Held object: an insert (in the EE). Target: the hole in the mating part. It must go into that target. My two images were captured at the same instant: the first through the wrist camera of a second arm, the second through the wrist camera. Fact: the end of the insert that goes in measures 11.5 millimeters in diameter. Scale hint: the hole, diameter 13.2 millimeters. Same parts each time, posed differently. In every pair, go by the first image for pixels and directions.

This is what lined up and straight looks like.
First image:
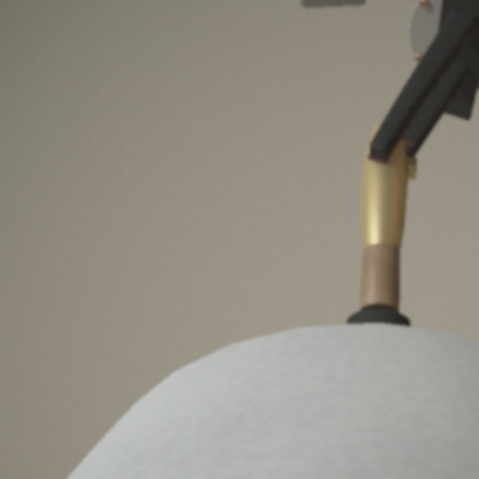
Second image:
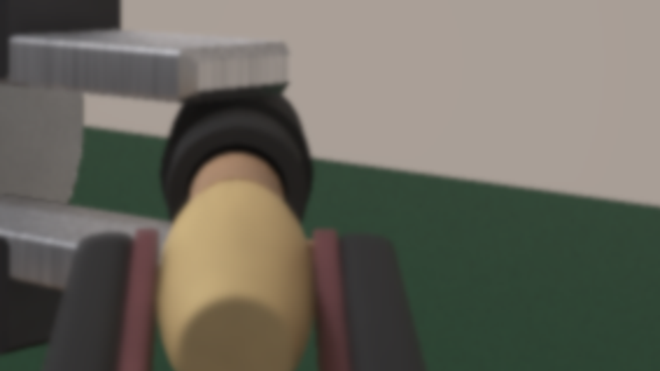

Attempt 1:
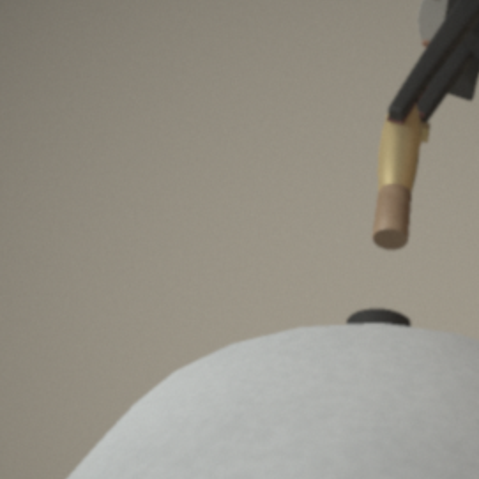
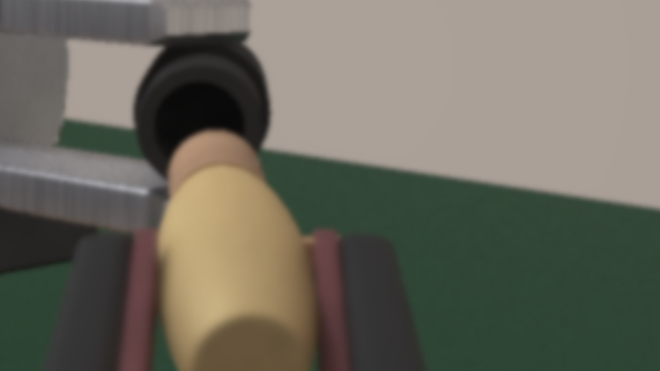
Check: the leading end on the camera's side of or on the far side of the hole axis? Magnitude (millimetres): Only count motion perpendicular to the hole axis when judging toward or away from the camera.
2.7 mm to the far side
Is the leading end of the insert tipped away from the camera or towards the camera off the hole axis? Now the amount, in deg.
3 degrees towards
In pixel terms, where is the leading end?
[390, 239]
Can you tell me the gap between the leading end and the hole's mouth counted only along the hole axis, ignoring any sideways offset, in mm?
30.2

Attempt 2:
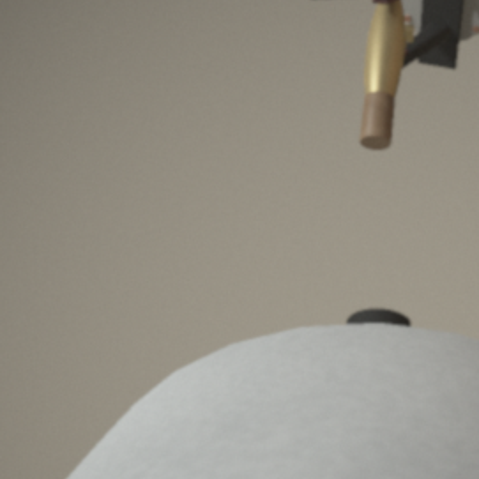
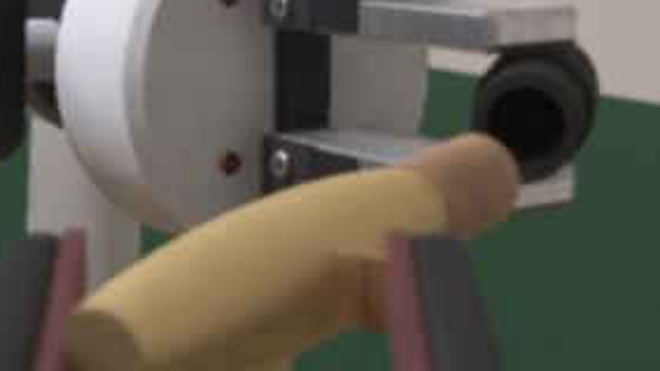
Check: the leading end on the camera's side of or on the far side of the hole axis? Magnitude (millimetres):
0.6 mm to the camera's side
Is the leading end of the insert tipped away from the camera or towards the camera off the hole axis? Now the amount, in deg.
18 degrees away
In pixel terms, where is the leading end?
[375, 143]
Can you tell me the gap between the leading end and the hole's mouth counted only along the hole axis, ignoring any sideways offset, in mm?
71.4

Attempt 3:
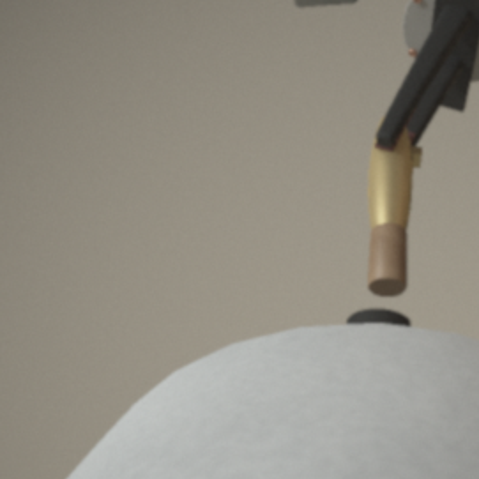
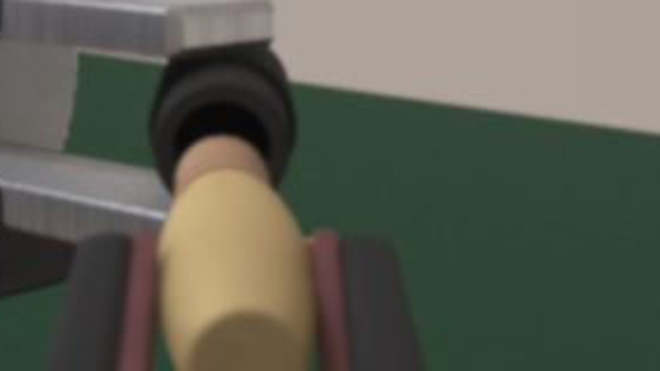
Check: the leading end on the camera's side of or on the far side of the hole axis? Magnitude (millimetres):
0.2 mm to the far side
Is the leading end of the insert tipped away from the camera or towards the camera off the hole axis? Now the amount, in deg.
2 degrees towards
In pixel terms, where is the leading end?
[387, 287]
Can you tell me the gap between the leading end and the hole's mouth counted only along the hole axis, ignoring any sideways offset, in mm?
11.2
